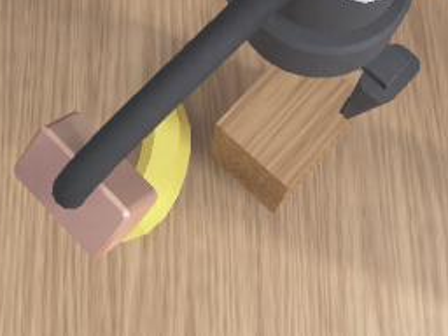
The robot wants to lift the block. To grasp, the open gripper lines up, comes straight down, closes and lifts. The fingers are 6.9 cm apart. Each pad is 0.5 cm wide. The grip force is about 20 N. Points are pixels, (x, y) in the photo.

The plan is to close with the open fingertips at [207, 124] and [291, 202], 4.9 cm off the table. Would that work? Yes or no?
Yes
